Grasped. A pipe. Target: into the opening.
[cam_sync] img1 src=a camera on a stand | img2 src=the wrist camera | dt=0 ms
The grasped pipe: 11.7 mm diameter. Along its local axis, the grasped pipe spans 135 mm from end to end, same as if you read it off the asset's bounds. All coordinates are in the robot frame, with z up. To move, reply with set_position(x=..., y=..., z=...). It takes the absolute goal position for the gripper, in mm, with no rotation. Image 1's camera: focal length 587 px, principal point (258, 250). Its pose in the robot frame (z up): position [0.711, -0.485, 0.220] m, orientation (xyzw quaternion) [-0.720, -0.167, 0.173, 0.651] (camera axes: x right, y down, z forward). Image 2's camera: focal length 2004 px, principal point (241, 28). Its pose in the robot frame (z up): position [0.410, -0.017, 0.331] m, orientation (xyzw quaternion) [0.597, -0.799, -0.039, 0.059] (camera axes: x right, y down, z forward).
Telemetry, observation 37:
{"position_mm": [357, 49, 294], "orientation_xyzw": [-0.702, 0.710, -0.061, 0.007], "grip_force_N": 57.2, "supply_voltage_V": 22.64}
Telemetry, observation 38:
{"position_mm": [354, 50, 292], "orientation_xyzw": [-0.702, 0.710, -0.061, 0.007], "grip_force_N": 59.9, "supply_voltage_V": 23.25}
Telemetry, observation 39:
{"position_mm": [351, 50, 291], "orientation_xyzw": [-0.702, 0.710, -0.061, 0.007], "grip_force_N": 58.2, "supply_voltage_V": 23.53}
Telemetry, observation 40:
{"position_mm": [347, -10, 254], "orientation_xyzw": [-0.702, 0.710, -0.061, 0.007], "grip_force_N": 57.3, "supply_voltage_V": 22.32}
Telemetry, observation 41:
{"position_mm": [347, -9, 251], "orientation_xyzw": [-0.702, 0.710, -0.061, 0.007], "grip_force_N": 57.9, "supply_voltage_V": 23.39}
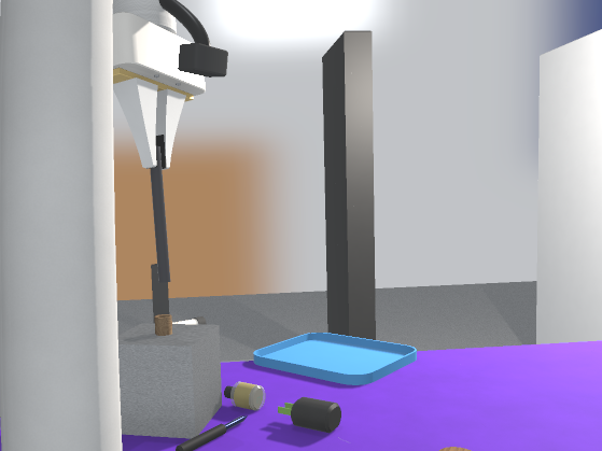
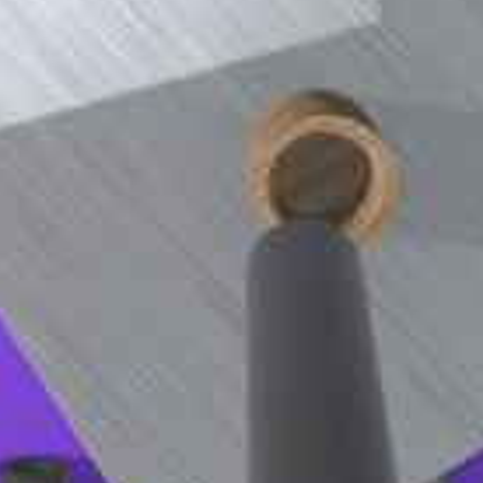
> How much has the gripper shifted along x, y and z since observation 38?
[-7, -59, -41]

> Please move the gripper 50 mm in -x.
set_position(x=297, y=-9, z=251)

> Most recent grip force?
57.9 N

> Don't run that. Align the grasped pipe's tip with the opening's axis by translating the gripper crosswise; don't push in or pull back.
set_position(x=347, y=-14, z=251)
